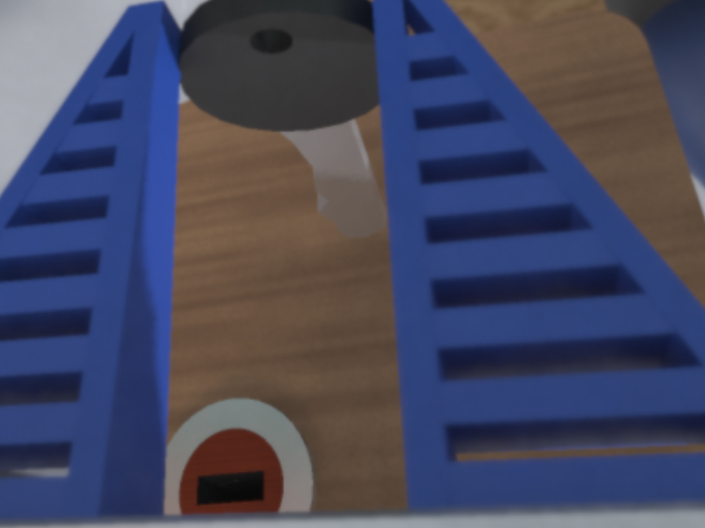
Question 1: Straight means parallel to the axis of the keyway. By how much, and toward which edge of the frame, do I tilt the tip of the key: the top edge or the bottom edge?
3° toward the bottom edge
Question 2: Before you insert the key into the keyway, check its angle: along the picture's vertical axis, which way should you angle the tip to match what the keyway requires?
Down
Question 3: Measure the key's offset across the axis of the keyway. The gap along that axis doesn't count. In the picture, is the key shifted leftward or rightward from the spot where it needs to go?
It's shifted rightward.
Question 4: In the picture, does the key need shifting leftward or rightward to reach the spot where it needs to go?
It needs shifting leftward.
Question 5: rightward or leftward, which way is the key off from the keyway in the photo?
rightward
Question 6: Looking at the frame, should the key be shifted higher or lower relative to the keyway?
Lower
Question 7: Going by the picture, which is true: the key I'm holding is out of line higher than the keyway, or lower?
higher
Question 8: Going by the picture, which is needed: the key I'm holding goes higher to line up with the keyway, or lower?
lower
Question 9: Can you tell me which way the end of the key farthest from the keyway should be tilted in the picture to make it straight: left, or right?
Left
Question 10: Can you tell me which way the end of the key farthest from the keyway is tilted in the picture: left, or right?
Right
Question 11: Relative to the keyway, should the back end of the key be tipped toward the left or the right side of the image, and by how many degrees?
Toward the left side, 7 degrees
